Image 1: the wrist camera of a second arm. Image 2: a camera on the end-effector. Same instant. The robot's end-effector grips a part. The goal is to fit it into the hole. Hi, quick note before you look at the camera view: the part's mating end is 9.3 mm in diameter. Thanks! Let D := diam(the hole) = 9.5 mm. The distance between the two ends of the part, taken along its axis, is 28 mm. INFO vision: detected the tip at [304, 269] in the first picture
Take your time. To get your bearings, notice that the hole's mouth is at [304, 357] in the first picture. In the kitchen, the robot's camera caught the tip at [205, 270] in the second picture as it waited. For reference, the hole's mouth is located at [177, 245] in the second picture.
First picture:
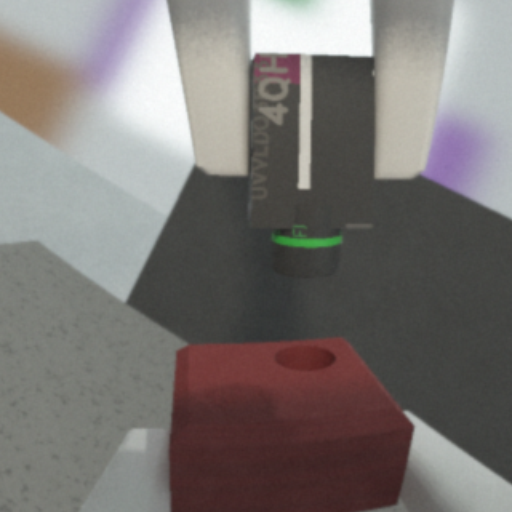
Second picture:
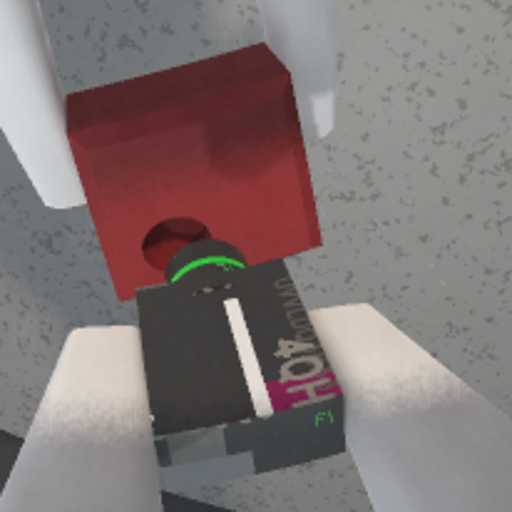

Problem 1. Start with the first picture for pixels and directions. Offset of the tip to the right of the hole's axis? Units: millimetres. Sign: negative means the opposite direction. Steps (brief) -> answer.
Tip at [304, 269], hole at [304, 357]
Gap along the axis ≈ 16.3 mm
Pushed straight in, it lands at [298, 377]
Its miss has a component of 4.6 px left
Scale that way ≈ 6.77 px/mm
Offset = 4.6 / 6.77 = 0.7 mm
Answer: -0.7
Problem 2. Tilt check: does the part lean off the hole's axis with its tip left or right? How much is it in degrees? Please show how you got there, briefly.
Tip at [304, 269]
20 mm back along its center line: [310, 118]
If it were straight, that would be at [306, 118]
The difference has a component of 3.6 px right
At about 7.59 px/mm, that's 3.6 / 7.59 = 0.5 mm
Its back end leans asin(0.5 / 20) = 1° that way, so its tip points left
Answer: 1° left
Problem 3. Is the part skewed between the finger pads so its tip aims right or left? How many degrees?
0°
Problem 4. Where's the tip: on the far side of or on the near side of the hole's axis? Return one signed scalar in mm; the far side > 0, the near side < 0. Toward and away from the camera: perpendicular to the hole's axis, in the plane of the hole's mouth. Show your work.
The first picture: tip at [304, 269], hole at [304, 357]
The second picture: tip at [205, 270], hole at [177, 245]
Let g be the gap along the axis, d the offset away from the first picture's camera, and s the offset to the right in the first picture
s ≈ -0.7 mm
In the first picture it looks 11.8 mm out along the axis: 0.9 g + 0.43 d = 11.8
In the second picture it looks 3.6 mm out along the axis: 0.56 g + 0.81 d - 0.2 s = 3.6
Solving: g = 16.5 mm, d = -7.2 mm
Answer: -7.2
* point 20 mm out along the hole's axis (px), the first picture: [310, 233]
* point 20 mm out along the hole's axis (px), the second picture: [201, 336]
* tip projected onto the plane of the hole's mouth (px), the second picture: [184, 202]
